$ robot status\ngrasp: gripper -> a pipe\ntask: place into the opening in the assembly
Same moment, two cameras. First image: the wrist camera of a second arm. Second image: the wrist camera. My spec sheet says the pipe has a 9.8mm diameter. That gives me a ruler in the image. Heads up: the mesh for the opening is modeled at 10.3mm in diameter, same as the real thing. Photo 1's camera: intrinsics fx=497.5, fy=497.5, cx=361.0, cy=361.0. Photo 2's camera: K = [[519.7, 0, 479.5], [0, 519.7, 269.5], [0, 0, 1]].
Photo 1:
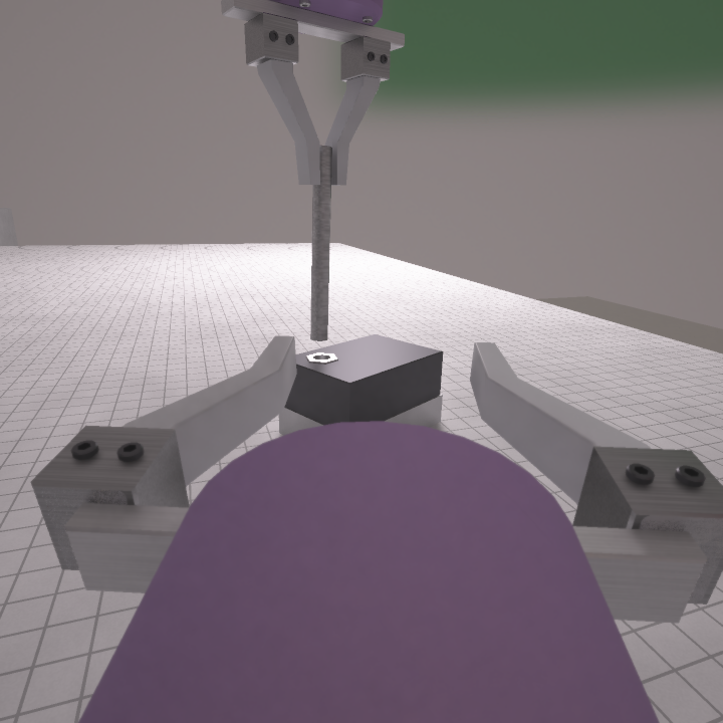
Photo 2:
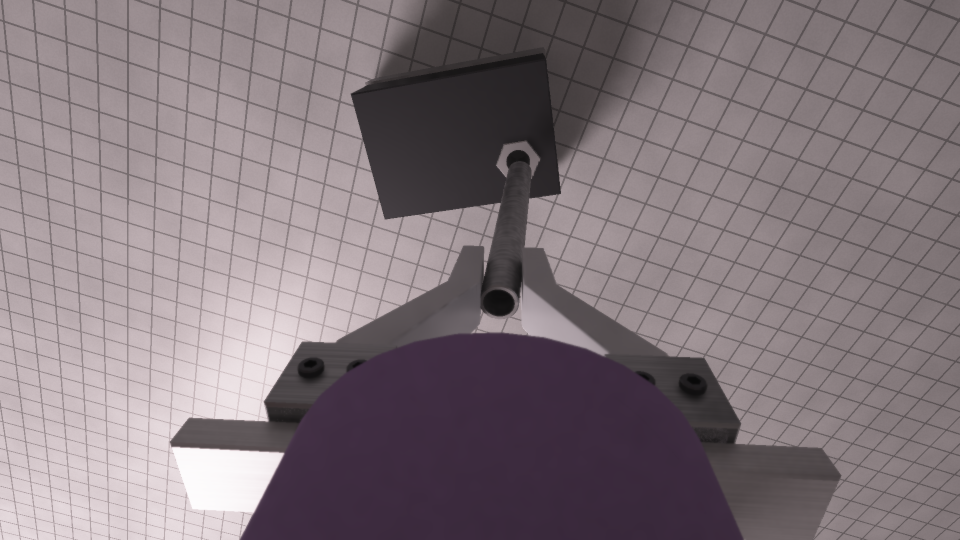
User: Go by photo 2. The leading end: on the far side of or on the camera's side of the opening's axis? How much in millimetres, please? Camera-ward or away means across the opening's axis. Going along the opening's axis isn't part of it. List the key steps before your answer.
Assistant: Photo 2: leading end at (519, 172), opening at (518, 161)
Photo 1: leading end at (319, 339), opening at (321, 357)
Let g be the gap along the axis, d the offset away from photo 2's camera, and s the offset to the right in photo 2
s ≈ 0.6 mm
In photo 2 it looks 4.4 mm out along the axis: 0.26 g + 0.97 d - 0.01 s = 4.4
In photo 1 it looks 10.2 mm out along the axis: 0.95 g + 0.25 d - 0.17 s = 10.2
Solving: g = 10.4 mm, d = 1.8 mm
So: far side, 1.8 mm

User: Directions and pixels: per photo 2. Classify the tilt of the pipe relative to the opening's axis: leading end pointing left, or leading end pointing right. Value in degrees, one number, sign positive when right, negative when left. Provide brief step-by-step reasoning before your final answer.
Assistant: Leading end at (519, 172)
50 mm back along its center line: (512, 220)
If it were straight, that would be at (520, 215)
The difference has a component of 8.1 px left
At about 3.07 px/mm, that's 8.1 / 3.07 = 2.6 mm
Its rear end leans asin(2.6 / 50) = 3° that way, so its leading end points right
So: 3

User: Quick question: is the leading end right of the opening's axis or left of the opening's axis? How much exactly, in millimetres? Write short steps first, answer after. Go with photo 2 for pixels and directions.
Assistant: Leading end at (519, 172), opening at (518, 161)
Gap along the axis ≈ 10.3 mm
Pushed straight in, it lands at (519, 165)
Its miss has a component of 1.4 px right
Scale that way ≈ 2.34 px/mm
Offset = 1.4 / 2.34 = 0.6 mm
So: right, 0.6 mm

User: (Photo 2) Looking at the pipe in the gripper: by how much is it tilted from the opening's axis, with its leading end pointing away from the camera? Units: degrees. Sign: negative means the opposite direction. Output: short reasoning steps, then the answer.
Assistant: If it were straight, the pipe would be seen about 16° from end-on
It's seen about 18° from end-on
Its rear end leans 18 - 16 = 2° away from the camera, so its leading end points towards the camera
So: -2
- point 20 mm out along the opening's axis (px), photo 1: (321, 323)
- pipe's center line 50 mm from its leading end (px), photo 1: (320, 248)
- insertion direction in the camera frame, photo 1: [-0.02, 0.95, 0.31]
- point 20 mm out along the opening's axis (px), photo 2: (518, 175)
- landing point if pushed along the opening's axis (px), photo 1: (319, 356)

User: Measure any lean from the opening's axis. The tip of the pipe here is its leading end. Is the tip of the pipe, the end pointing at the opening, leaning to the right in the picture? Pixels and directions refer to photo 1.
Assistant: No
